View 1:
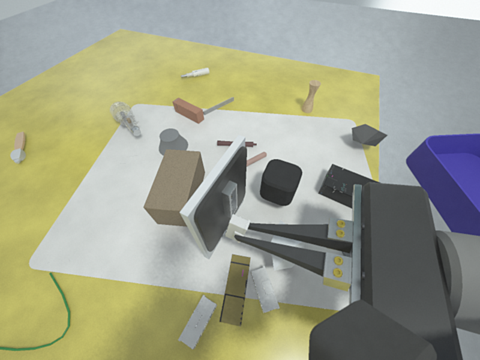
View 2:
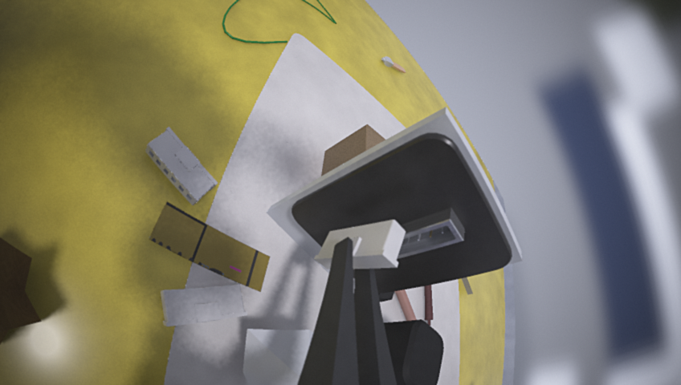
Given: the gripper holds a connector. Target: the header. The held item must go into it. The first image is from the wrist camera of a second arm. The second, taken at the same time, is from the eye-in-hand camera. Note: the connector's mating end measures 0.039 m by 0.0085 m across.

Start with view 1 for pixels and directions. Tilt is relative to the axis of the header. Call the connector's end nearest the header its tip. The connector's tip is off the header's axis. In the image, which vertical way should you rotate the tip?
Up

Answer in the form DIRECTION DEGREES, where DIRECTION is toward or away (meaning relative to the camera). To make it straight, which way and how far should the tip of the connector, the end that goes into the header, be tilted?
away 11

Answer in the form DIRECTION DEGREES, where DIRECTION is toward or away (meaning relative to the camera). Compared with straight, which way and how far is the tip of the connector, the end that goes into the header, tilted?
toward 11

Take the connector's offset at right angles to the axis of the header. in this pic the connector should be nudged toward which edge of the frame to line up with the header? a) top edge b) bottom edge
a

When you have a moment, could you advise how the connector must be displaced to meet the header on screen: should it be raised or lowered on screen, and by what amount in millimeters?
Raised, 21.0 mm
